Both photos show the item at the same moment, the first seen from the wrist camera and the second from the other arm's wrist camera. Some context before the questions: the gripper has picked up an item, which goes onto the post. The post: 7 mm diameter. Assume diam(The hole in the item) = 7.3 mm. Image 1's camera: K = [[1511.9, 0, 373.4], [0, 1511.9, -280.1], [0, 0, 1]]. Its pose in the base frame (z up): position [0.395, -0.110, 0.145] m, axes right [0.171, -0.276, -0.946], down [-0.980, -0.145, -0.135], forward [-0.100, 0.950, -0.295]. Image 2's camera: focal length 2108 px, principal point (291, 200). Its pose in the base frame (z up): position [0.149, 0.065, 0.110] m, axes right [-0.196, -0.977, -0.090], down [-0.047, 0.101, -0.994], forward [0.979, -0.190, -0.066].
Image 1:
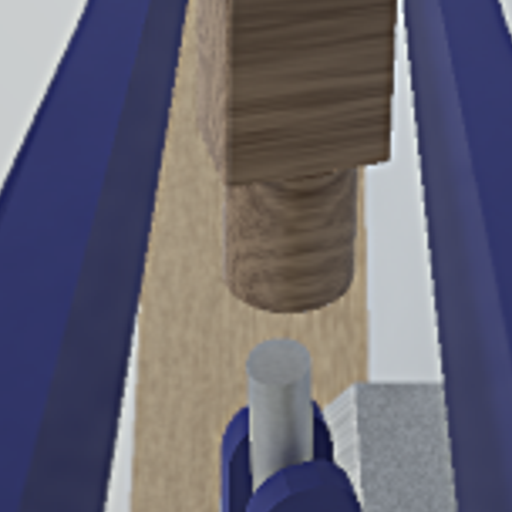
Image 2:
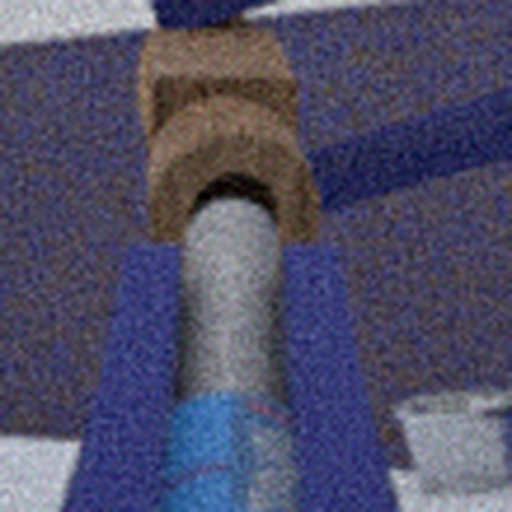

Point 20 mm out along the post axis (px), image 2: (232, 169)
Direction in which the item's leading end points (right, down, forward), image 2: [0.08, 0.23, -0.97]
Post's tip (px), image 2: (232, 243)
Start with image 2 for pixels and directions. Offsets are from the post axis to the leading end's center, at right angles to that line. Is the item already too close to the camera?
No
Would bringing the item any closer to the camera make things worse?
No
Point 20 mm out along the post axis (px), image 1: (272, 209)
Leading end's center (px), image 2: (235, 214)
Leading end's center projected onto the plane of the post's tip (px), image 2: (235, 261)
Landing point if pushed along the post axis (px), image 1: (291, 359)
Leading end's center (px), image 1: (288, 273)
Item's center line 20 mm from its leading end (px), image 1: (293, 105)
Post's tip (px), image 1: (278, 361)
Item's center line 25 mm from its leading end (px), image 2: (220, 151)
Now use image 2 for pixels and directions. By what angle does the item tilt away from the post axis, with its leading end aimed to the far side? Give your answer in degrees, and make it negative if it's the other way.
-4
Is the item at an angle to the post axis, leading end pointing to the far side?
No
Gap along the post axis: 1.16 cm
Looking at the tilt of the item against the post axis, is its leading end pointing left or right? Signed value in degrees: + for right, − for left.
3
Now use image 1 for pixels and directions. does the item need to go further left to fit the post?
yes
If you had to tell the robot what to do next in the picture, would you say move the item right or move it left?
I'd say move it left.
